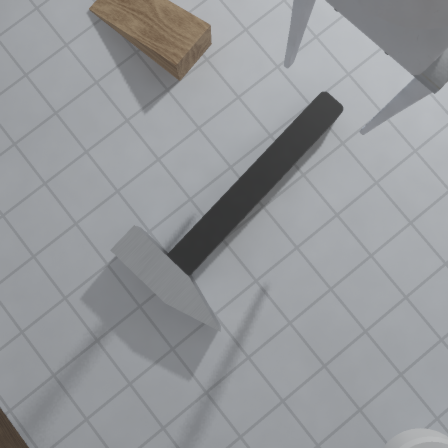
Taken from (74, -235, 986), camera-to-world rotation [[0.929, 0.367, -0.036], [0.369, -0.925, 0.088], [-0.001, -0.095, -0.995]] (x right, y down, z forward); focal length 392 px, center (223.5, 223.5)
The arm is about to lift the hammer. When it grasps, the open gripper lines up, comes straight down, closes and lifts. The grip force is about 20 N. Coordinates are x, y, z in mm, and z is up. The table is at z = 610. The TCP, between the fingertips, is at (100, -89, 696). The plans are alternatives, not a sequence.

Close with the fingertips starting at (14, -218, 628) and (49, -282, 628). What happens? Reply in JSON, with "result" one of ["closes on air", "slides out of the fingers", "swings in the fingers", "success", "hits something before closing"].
{"result": "hits something before closing"}

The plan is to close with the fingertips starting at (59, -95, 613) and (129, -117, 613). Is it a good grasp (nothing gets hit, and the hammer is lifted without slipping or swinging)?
No
